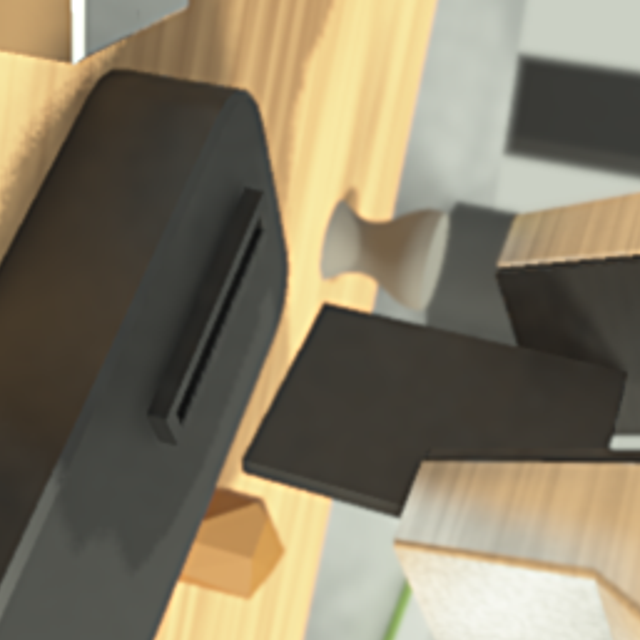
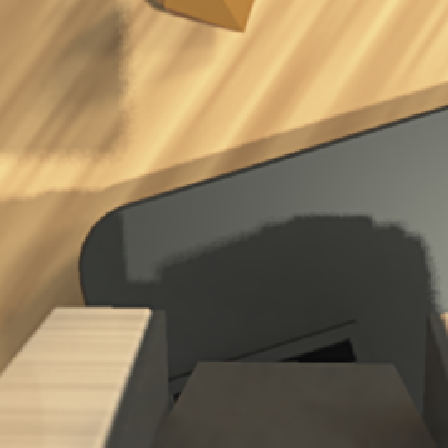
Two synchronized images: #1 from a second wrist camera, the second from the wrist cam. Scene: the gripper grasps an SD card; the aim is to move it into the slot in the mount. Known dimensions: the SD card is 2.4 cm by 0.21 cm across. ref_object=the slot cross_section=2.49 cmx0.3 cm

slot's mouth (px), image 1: (223, 316)
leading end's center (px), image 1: (284, 382)
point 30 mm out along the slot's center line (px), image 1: (510, 385)
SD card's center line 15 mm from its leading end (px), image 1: (428, 419)
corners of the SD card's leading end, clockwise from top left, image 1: (322, 300), (322, 315), (240, 473), (240, 459)
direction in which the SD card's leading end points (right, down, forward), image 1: [-0.92, -0.25, 0.30]
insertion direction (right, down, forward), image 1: [-0.92, -0.25, 0.31]
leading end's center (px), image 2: (295, 371)
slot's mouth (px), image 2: (264, 378)
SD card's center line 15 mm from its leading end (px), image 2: (295, 407)
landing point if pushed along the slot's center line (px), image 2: (295, 355)
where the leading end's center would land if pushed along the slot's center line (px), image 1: (209, 363)

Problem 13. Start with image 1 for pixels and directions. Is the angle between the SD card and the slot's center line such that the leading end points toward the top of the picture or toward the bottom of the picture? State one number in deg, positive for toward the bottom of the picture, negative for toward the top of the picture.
0

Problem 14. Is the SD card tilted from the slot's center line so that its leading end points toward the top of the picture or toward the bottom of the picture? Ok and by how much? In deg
0 degrees

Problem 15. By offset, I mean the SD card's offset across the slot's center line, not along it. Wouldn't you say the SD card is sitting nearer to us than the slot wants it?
Yes

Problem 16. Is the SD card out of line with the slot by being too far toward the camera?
Yes

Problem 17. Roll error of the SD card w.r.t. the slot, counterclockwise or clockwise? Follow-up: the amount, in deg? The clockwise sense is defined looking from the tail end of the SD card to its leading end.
clockwise, 17 degrees

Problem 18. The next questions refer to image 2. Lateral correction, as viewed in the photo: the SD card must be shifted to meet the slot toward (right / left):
Left
